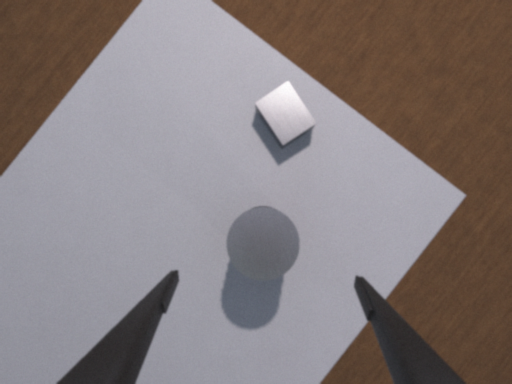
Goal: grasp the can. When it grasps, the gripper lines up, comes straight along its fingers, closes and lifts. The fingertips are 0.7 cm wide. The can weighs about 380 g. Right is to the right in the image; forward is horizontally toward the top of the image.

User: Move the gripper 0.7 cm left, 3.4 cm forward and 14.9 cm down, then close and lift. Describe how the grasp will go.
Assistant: It slips out as the fingers close.

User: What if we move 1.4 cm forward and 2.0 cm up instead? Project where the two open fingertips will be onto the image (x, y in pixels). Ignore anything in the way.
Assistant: (167, 256) and (366, 262)

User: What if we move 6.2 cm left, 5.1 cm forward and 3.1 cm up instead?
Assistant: (28, 177) and (236, 182)
